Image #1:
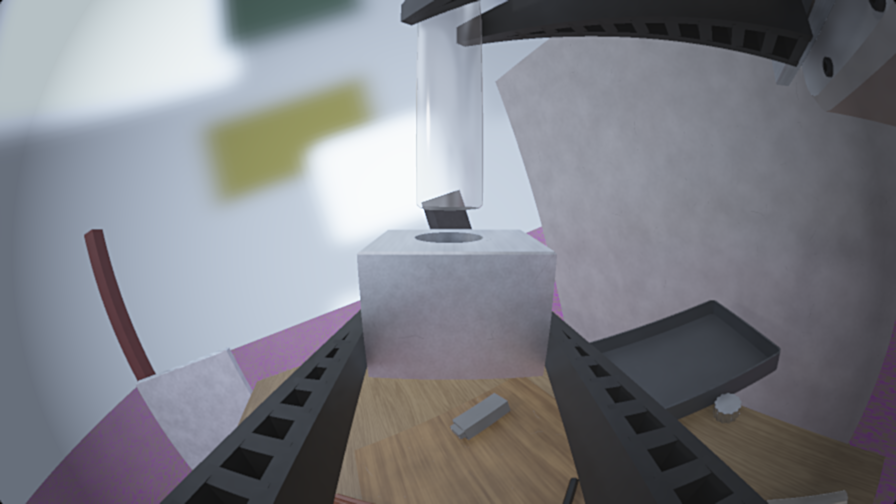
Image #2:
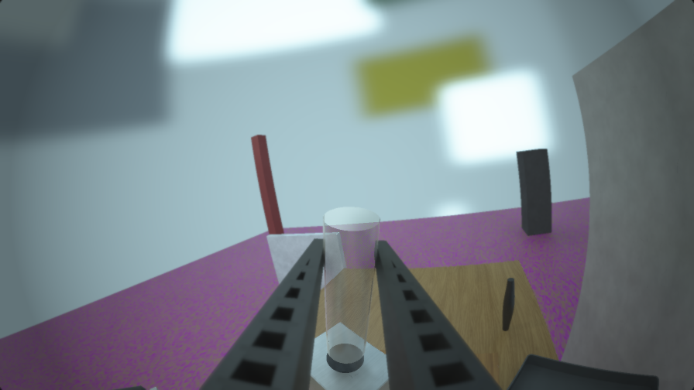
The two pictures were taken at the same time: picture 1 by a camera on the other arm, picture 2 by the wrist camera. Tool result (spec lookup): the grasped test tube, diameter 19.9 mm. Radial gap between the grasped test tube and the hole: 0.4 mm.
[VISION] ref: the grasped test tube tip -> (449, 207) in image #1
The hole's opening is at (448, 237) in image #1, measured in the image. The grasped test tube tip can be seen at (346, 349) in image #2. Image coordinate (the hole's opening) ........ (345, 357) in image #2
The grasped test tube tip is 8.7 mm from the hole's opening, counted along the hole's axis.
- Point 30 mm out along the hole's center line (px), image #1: (449, 136)
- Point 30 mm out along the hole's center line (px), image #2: (346, 324)
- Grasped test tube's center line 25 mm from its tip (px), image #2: (347, 319)
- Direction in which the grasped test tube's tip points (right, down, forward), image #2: [-0.03, 0.94, 0.33]
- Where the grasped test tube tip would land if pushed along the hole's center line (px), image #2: (345, 357)
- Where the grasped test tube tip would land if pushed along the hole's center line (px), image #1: (449, 236)
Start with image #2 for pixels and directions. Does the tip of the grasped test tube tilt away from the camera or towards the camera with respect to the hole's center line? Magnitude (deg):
0 deg
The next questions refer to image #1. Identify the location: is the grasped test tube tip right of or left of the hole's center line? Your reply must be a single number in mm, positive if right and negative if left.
0.2
